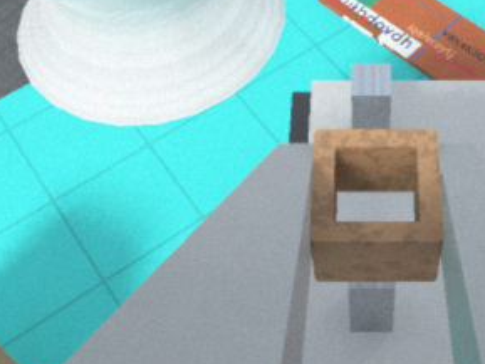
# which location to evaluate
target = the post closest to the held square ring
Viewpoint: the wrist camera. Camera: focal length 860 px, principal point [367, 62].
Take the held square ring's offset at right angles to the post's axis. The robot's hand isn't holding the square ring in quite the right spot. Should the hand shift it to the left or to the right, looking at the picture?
It should shift it to the left.
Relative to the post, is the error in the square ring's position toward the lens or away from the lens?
Toward the lens
